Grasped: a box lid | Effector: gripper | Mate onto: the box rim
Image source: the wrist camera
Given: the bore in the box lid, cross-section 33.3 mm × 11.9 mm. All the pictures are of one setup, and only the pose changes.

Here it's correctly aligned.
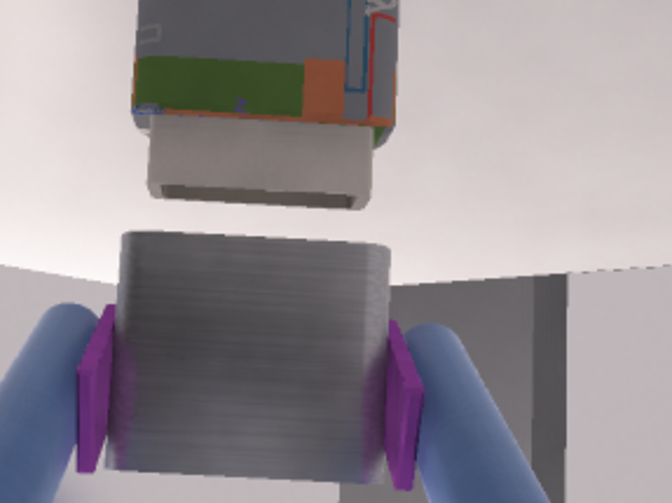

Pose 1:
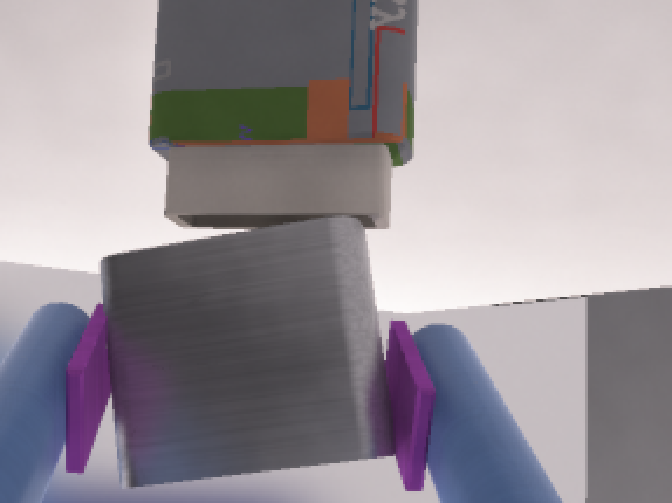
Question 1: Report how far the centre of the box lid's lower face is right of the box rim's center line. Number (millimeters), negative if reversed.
-6.1
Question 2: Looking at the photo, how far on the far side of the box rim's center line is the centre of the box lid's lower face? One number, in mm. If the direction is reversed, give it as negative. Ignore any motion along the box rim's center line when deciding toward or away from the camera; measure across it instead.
0.5
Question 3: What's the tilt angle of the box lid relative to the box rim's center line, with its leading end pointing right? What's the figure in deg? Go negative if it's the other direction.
-10.0

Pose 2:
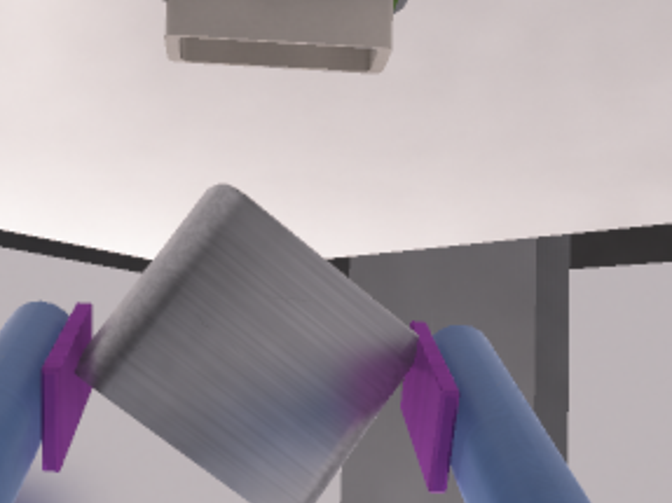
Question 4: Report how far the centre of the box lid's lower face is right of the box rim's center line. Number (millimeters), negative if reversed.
7.1
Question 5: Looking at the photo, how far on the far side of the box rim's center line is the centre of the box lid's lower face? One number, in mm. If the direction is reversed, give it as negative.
4.9
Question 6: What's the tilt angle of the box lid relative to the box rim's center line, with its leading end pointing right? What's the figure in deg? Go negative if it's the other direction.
33.1

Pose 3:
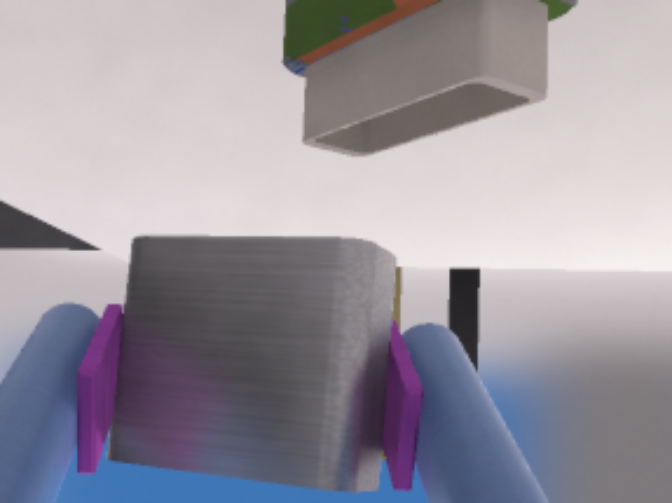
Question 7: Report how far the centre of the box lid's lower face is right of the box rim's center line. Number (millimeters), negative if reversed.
-18.4
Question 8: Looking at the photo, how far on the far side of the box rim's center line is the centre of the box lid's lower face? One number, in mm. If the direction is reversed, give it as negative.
26.3
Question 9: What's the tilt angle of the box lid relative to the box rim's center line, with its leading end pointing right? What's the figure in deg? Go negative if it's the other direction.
2.6

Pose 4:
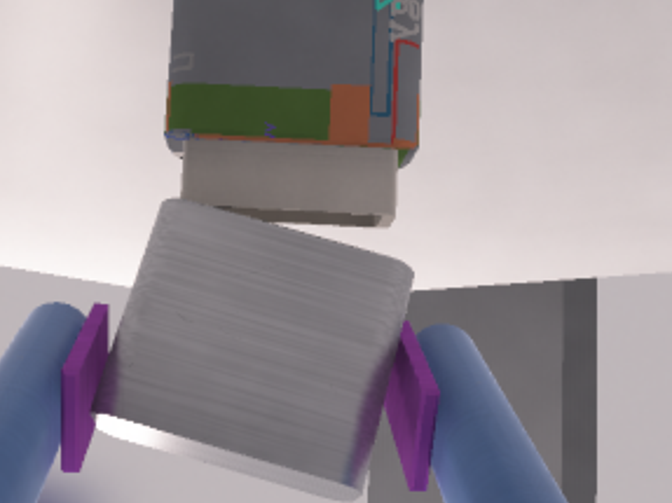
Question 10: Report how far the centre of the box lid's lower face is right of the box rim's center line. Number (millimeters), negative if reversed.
-0.1
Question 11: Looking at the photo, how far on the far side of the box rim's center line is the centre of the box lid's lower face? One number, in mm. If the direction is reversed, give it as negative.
-2.6
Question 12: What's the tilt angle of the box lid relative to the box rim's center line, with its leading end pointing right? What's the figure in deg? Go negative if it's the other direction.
12.4

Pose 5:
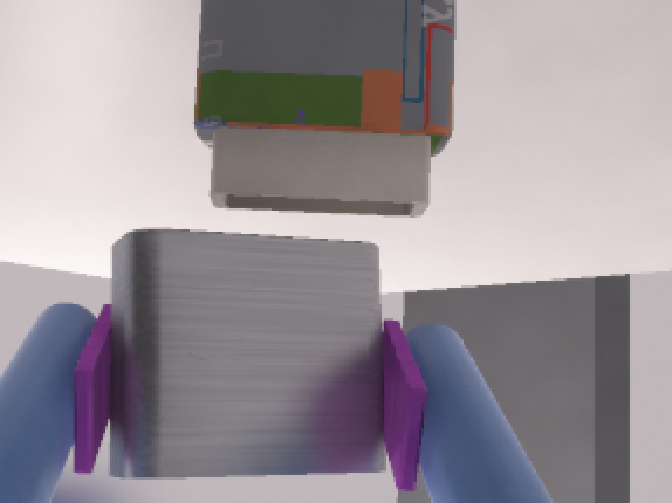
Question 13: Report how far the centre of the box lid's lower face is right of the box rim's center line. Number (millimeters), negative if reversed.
-9.9
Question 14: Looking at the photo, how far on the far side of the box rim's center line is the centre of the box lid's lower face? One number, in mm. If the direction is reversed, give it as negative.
-3.6
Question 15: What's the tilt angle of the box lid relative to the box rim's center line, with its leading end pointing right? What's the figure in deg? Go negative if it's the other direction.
-3.8

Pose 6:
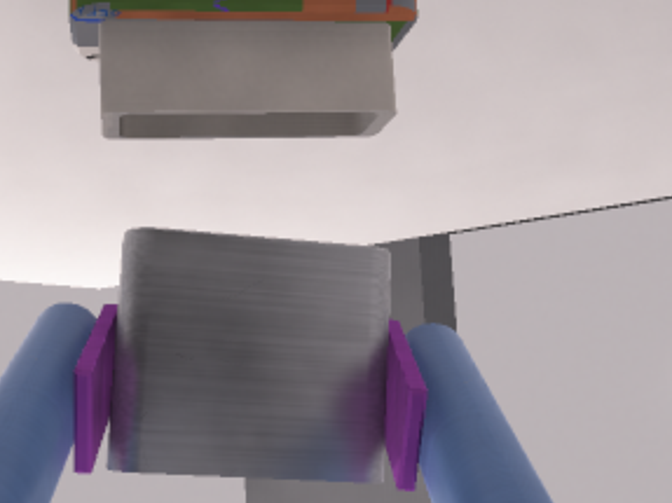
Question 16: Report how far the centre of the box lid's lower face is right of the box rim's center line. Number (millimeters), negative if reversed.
0.3
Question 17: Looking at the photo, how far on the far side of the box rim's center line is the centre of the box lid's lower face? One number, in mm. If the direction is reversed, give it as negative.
32.3
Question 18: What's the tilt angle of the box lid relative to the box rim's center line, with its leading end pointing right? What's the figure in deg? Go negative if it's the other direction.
5.9

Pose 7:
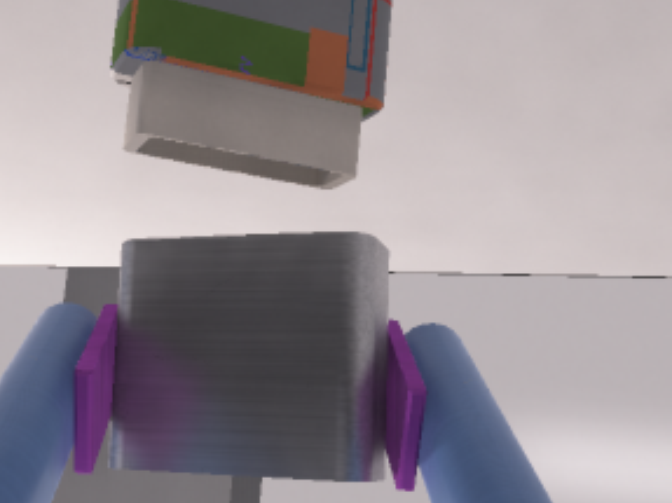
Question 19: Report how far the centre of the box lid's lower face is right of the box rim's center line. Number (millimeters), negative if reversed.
3.0
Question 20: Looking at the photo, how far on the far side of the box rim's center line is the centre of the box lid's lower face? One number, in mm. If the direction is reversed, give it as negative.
6.7
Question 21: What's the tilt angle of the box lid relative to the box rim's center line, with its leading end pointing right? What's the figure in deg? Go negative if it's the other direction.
-3.2
